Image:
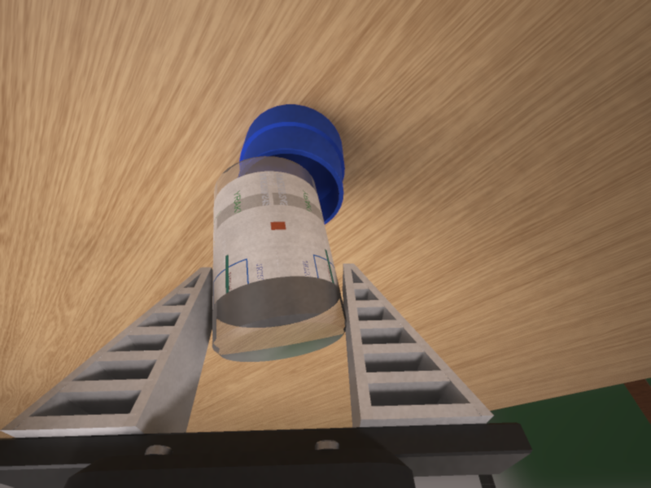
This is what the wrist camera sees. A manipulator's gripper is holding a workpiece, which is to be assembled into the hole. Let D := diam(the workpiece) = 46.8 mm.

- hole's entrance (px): (290, 196)
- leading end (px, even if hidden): (266, 192)
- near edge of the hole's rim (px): (297, 154)
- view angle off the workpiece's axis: 46.7 degrees
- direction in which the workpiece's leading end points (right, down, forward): [-0.19, -0.83, 0.53]
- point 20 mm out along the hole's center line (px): (288, 224)
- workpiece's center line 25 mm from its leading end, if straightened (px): (260, 230)
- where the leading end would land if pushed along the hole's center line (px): (267, 185)
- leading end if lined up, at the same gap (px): (290, 204)
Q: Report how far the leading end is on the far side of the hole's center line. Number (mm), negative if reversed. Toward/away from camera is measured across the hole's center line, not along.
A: -5.2
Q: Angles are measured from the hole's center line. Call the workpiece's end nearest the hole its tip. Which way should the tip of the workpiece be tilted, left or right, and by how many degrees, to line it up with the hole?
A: Right, 11.4 degrees
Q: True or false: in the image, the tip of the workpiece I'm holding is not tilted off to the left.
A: False
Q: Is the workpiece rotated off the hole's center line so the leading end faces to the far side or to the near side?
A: near side
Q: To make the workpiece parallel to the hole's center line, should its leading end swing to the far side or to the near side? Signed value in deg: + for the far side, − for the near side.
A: 7.0
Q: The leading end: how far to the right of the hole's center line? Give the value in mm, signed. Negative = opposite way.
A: -11.9
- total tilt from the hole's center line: 13.3 degrees
